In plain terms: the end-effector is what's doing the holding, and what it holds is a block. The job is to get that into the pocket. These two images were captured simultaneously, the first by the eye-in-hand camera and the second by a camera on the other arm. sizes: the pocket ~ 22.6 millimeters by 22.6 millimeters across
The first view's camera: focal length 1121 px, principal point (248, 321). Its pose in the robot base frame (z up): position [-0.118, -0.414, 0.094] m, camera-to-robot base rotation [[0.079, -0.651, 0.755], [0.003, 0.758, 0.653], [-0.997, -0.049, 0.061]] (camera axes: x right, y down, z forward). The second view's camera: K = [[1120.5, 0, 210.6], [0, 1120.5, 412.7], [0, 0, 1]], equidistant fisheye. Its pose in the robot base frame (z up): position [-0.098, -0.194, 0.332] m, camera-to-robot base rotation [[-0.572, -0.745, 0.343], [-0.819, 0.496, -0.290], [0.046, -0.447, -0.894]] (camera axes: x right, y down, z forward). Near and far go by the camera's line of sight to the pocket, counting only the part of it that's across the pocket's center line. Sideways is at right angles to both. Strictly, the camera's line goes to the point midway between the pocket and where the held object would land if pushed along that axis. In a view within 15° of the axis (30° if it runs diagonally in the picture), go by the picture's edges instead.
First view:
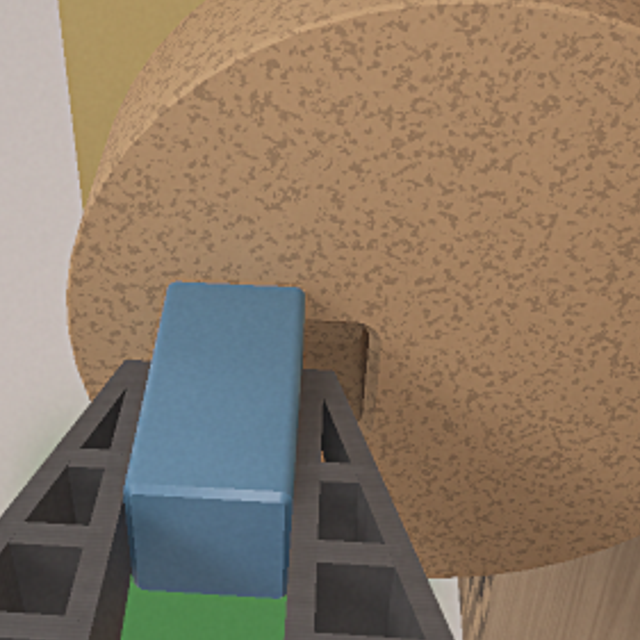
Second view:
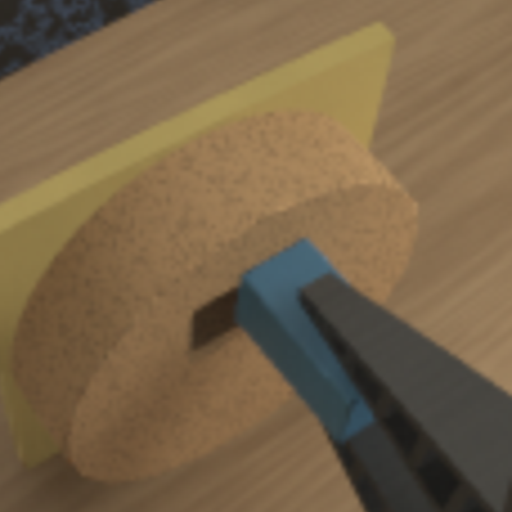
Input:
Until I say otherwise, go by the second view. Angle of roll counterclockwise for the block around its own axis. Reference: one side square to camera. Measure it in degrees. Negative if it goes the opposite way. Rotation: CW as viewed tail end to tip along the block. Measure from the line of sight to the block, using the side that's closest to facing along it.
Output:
-25.5

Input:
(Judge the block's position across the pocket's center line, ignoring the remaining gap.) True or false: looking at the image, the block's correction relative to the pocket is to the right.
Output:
False

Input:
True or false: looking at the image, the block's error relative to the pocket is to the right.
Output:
True

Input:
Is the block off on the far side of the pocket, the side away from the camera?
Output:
No

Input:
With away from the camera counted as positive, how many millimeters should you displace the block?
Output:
4 mm

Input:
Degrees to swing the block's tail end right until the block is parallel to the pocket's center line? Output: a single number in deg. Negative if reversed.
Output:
-0.9
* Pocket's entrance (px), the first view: (294, 381)
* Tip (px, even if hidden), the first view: (237, 333)
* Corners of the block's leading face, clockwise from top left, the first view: (173, 282), (299, 288), (296, 381), (179, 375)
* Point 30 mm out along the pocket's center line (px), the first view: (284, 531)
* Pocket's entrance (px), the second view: (232, 315)
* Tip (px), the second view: (269, 277)
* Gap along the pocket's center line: 0 mm
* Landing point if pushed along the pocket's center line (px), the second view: (268, 276)
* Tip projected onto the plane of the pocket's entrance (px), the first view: (237, 332)

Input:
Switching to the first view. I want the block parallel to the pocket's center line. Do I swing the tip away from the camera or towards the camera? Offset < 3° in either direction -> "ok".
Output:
ok

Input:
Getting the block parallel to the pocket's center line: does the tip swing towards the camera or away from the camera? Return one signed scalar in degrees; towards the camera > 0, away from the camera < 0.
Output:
1.0
